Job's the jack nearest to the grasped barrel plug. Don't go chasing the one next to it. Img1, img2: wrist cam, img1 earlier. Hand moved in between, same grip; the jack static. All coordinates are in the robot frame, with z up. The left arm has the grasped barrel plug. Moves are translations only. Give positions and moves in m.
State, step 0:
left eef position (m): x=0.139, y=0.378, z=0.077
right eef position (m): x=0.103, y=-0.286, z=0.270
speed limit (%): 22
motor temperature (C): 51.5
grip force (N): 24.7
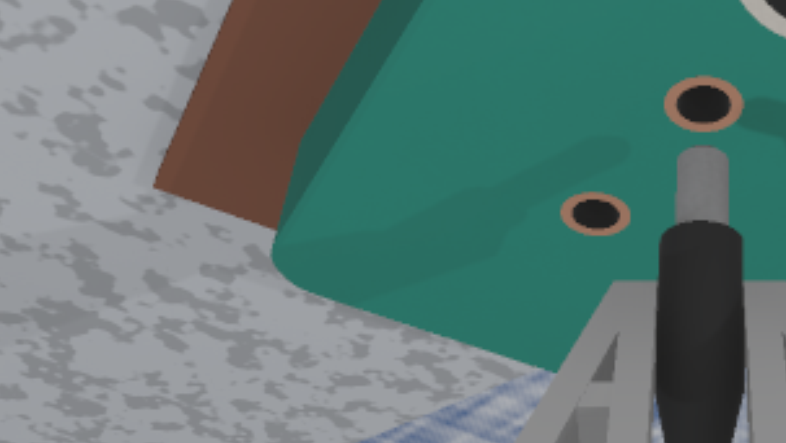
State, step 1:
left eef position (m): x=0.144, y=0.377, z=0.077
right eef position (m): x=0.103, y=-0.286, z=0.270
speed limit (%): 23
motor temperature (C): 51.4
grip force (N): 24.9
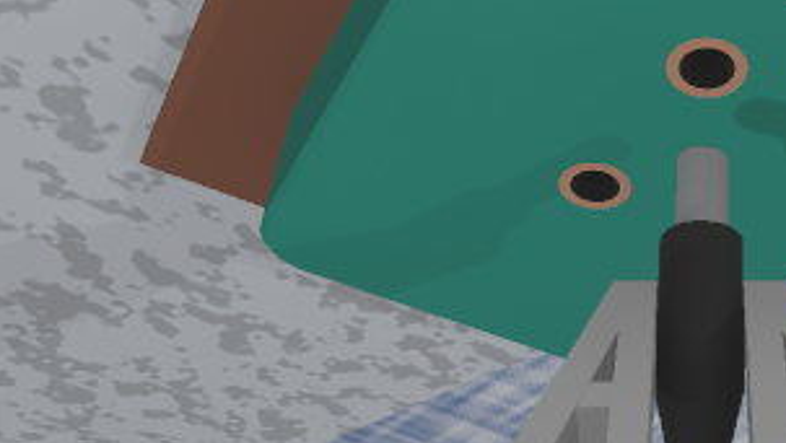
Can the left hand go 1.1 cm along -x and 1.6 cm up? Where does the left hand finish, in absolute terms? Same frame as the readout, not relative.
x=0.133, y=0.377, z=0.093

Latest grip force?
24.9 N
